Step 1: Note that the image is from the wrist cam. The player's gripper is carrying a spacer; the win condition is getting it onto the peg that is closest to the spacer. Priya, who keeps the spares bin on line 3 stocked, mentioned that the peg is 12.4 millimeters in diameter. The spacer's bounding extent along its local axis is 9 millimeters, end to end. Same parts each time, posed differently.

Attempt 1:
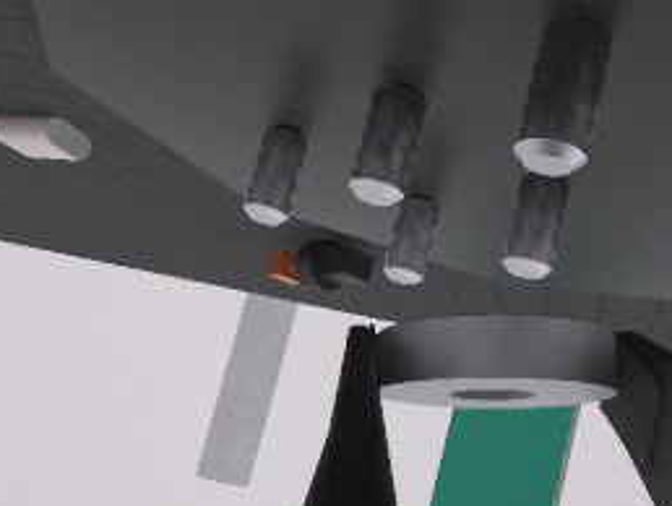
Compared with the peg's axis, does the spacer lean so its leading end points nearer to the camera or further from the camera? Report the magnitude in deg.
0°

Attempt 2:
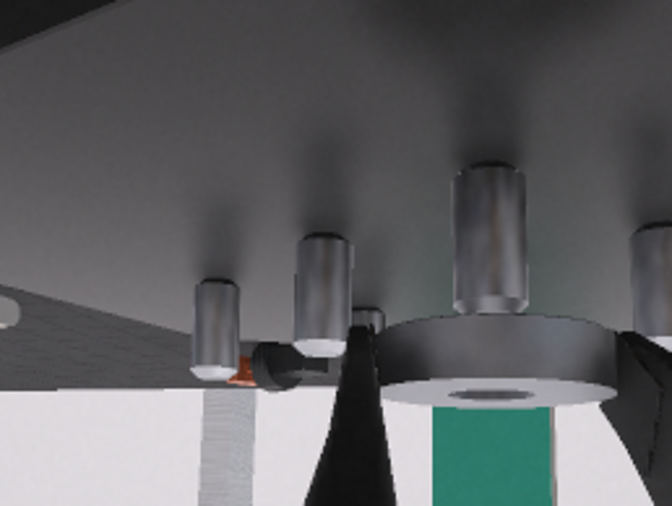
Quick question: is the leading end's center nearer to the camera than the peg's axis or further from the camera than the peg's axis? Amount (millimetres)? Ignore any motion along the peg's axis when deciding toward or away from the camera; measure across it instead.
0.0 mm
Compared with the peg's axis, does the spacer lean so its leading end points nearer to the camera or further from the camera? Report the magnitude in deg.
0°
